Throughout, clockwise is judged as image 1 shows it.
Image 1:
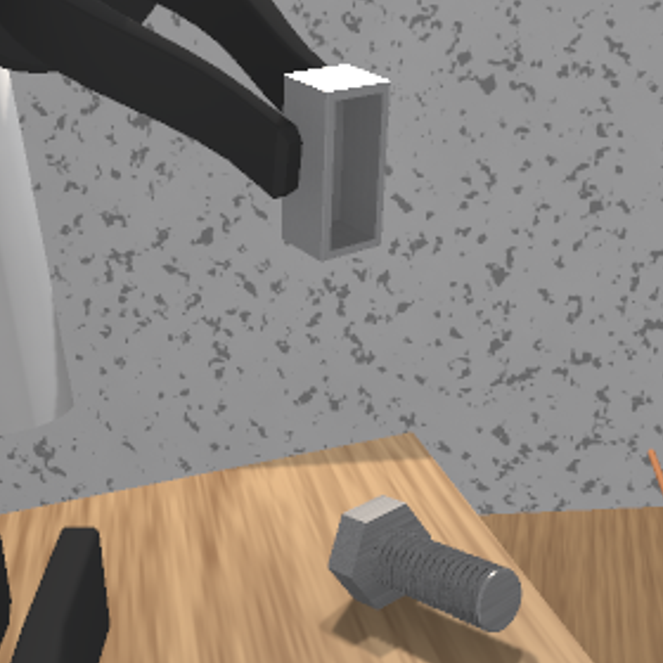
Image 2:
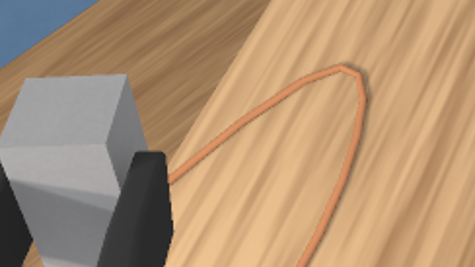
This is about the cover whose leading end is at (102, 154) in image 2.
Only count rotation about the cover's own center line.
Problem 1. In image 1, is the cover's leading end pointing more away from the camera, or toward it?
Toward

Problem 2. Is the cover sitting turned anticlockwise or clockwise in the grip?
Clockwise

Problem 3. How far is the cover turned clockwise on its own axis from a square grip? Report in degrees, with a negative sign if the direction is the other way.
4
